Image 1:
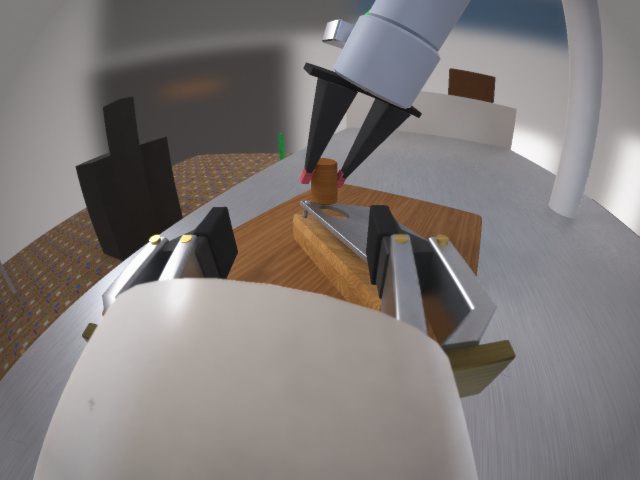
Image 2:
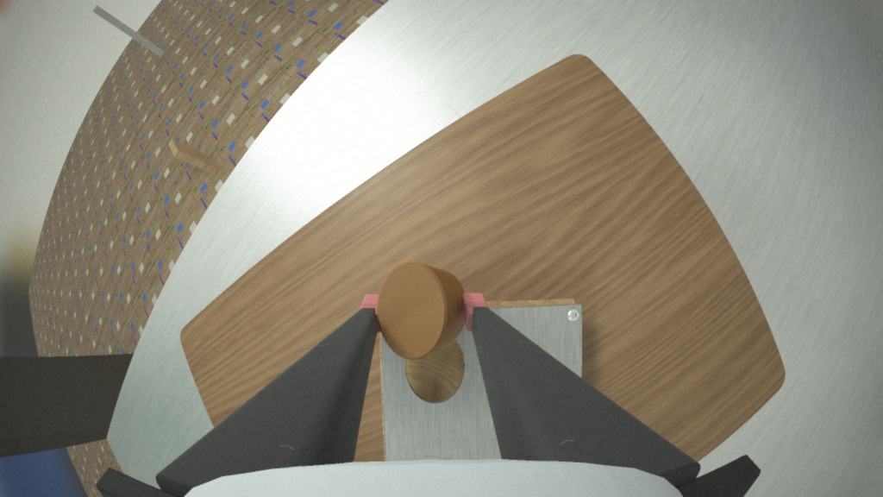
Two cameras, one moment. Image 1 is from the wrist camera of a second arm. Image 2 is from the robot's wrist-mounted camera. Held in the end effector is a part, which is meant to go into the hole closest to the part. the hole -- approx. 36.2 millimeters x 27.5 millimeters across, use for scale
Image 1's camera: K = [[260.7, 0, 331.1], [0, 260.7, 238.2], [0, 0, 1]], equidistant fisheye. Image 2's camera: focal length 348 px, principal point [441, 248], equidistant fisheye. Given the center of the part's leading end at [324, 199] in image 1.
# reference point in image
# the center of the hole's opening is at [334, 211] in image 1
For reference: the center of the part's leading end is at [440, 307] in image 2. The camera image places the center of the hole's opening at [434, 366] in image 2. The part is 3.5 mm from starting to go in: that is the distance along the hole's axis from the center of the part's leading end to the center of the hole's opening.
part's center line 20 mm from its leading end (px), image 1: [323, 181]
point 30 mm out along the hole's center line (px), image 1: [341, 181]
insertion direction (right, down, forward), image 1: [-0.24, 0.90, 0.37]
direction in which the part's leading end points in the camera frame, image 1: [0.01, 0.86, 0.51]
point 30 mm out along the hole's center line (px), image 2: [437, 381]
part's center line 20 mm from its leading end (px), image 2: [427, 308]
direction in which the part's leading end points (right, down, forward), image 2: [0.24, 0.13, 0.96]
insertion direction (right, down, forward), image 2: [-0.05, 0.15, 0.99]
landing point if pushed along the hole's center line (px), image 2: [439, 307]
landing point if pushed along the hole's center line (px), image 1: [323, 202]
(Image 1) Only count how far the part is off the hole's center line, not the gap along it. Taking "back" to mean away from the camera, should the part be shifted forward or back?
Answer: forward
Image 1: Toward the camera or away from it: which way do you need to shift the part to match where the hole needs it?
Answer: Toward
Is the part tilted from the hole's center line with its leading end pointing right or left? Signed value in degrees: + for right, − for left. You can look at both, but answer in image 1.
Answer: +14
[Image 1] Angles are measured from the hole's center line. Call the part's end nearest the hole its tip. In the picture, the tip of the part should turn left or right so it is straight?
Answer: left
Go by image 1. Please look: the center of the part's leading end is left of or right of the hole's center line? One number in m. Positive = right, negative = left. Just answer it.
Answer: -0.0127
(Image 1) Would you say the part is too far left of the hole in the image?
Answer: Yes
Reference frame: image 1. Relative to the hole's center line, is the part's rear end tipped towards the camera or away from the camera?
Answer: towards
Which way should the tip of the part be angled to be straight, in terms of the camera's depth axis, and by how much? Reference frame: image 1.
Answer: Toward the camera, 10°
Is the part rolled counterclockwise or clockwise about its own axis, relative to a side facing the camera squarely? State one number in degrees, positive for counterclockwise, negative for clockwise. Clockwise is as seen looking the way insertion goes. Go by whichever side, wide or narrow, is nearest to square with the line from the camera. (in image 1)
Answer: +27
